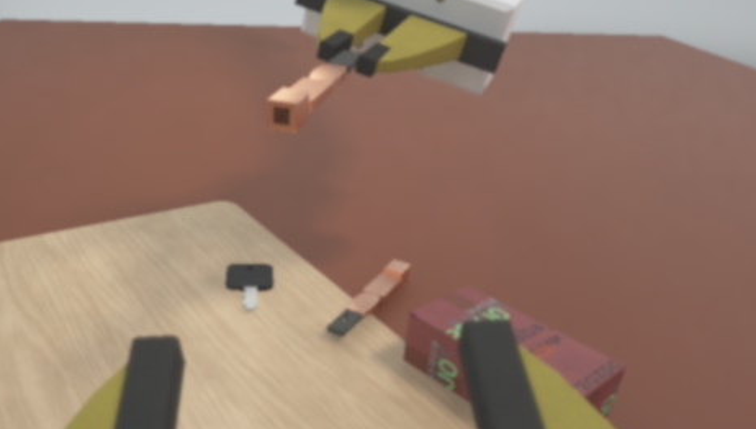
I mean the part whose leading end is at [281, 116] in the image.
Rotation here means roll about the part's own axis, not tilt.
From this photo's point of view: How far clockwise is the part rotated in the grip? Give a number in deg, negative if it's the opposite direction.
-12
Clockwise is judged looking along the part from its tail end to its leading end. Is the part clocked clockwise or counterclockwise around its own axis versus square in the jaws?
Clockwise
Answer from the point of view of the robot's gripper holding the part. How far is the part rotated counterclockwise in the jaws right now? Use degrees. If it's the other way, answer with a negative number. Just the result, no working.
-12
